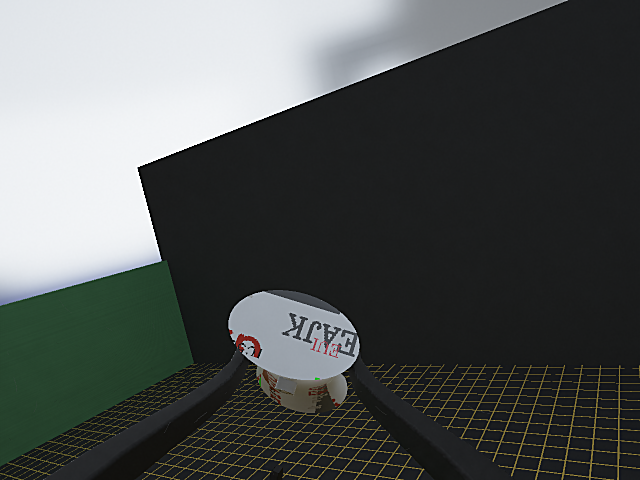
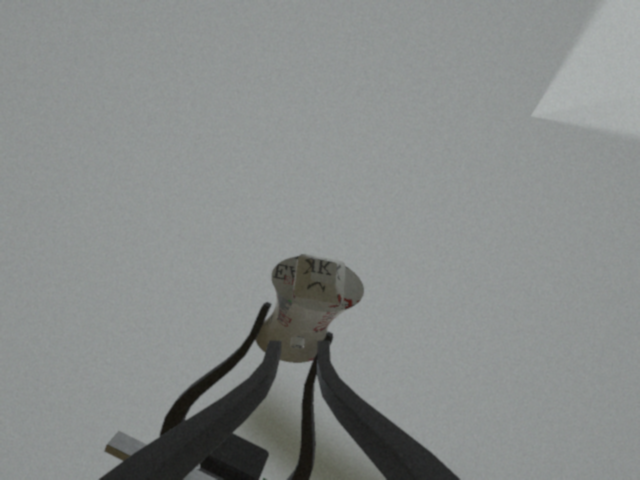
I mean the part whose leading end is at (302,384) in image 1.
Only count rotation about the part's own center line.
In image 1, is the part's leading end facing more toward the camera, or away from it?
Away

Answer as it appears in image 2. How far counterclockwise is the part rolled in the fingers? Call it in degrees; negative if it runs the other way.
18

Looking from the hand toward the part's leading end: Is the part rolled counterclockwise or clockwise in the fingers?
Clockwise

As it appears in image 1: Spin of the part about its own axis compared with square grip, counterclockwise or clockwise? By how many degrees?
Clockwise, 18 degrees
